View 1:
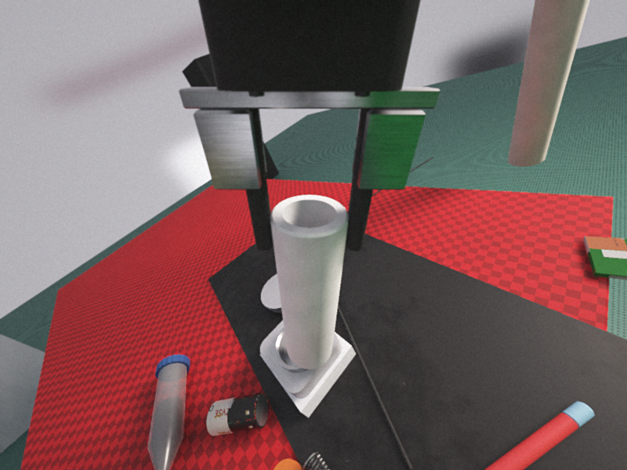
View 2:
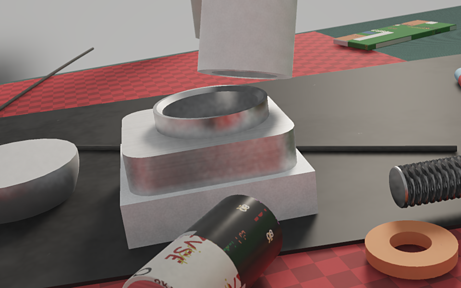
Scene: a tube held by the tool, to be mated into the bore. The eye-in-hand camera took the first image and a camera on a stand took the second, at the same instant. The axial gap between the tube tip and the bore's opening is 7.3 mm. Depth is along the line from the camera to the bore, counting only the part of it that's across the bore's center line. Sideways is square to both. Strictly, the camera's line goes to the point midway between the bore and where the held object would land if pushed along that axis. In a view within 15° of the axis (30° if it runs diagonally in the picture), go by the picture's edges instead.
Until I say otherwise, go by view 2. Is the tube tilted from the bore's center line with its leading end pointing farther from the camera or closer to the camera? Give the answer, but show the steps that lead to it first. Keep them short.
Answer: If it were straight, the tube would be seen about 76° from end-on
It's seen about 95° from end-on
Its rear end leans 95 - 76 = 19° farther from the camera, so its leading end points closer to the camera
Answer: closer
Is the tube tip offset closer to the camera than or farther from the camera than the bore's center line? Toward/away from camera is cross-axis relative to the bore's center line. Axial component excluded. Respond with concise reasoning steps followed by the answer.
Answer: View 2: leading end at (244, 74), bore at (210, 100)
View 1: leading end at (309, 344), bore at (297, 341)
Let g be the gap along the axis, d the offset away from view 2's camera, and s the offset to the right in view 2
s ≈ 15.7 mm
In view 2 it looks 9.0 mm out along the axis: 0.96 g + 0.27 d - 0.01 s = 9.0
In view 1 it looks 6.1 mm across the axis (right is positive): 1.0 d - 0.1 s = 6.1
Solving: g = 7.4 mm, d = 7.7 mm
Answer: farther
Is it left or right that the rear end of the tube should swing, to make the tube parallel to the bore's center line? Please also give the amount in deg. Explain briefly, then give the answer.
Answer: Leading end at (244, 74)
20 mm back along its center line: (247, 27)
If it were straight, that would be at (239, 27)
The difference has a component of 9.0 px right
At about 2.41 px/mm, that's 9.0 / 2.41 = 3.7 mm
Its rear end leans asin(3.7 / 20) = 11° that way, so its leading end points left
Answer: left, 11 degrees
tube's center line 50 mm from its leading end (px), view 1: (309, 311)
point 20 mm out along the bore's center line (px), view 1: (288, 331)
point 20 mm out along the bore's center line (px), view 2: (203, 53)
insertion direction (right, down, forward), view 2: [0.11, 0.93, 0.35]
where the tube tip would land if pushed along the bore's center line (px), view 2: (246, 91)
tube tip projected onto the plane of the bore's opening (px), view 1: (312, 348)
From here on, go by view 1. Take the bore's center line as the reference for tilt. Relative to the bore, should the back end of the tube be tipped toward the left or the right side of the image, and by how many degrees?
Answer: Toward the left side, 17 degrees
